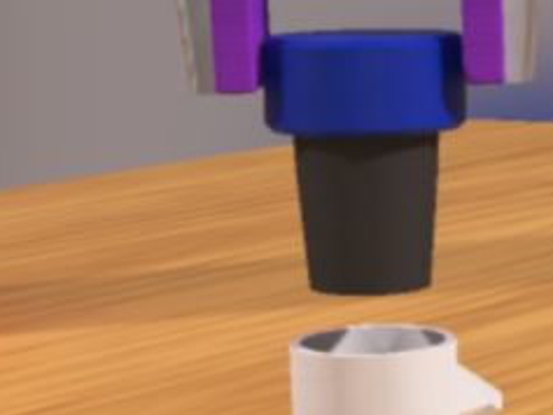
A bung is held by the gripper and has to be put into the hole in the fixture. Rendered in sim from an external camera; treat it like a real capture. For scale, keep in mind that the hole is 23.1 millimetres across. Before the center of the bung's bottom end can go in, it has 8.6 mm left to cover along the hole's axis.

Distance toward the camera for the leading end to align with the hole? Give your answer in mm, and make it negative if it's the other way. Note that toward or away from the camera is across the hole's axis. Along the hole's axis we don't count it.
0
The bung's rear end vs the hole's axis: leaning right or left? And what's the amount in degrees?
right, 1°
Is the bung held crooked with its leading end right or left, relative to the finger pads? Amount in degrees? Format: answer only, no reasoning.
left, 1°
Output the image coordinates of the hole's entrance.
(372, 340)
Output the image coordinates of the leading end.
(370, 286)
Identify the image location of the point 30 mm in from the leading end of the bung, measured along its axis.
(365, 92)
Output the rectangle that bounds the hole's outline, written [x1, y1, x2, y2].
[299, 326, 446, 354]
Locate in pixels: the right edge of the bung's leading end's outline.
(431, 284)
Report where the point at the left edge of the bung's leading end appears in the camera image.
(309, 287)
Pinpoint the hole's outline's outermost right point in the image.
(446, 337)
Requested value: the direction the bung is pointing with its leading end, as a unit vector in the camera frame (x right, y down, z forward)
[0.02, 0.98, 0.21]
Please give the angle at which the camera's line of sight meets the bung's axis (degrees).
81°
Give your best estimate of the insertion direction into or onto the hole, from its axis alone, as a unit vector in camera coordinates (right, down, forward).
[0.03, 0.98, 0.21]
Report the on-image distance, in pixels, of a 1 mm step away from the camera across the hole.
1.2
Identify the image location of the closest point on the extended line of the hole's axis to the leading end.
(370, 285)
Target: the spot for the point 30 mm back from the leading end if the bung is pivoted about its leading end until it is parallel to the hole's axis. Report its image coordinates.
(362, 92)
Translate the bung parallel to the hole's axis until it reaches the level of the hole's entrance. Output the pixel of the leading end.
(372, 340)
